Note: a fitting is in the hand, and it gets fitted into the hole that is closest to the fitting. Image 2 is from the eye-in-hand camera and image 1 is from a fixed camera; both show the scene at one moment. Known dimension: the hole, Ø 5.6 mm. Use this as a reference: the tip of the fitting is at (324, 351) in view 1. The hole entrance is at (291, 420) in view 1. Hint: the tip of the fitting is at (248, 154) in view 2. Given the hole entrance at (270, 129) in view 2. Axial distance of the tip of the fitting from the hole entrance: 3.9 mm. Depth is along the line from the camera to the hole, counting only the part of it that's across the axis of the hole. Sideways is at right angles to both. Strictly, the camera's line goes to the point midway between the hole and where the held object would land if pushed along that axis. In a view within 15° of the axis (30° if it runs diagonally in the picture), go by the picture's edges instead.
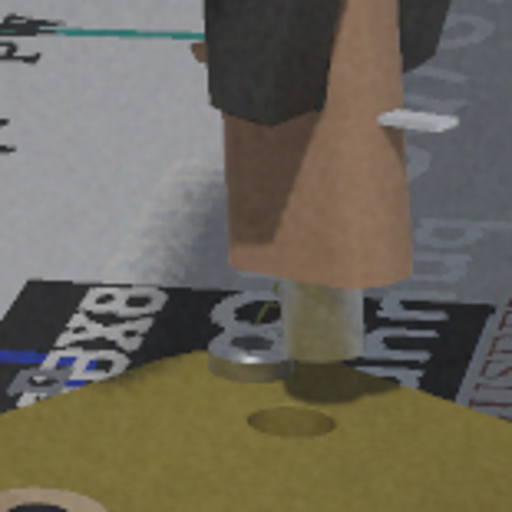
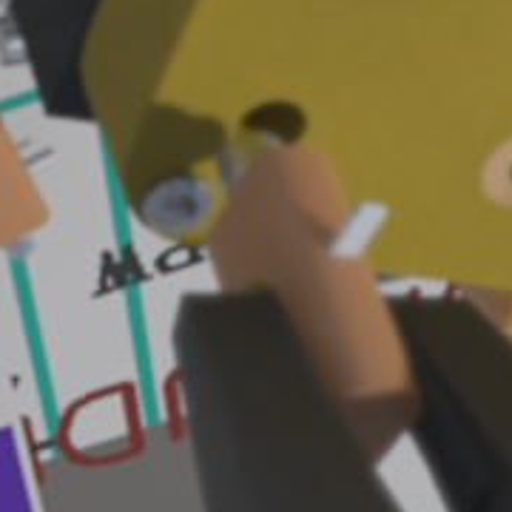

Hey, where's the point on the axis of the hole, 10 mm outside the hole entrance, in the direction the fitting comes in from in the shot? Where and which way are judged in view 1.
(298, 272)
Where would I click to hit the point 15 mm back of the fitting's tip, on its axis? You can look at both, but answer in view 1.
(312, 124)
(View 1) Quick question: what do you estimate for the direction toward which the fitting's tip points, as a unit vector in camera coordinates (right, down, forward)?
[0.07, 0.98, 0.17]
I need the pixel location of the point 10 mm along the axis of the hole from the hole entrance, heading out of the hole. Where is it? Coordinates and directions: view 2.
(308, 207)
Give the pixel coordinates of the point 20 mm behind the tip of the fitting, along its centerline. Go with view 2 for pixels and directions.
(317, 350)
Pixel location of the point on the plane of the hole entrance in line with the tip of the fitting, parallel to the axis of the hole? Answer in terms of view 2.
(234, 124)
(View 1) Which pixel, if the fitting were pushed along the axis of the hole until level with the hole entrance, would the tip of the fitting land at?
(321, 408)
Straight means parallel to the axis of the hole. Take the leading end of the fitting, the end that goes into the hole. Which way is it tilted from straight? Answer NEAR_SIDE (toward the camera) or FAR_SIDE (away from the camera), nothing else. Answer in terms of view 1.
NEAR_SIDE
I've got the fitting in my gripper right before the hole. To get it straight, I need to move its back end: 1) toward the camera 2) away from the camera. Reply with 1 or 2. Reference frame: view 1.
1
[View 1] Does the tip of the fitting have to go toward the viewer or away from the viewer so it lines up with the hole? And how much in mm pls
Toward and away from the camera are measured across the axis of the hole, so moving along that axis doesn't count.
Toward, 2.4 mm
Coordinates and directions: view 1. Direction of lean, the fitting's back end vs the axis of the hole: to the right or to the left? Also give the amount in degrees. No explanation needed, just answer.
Left, 5°
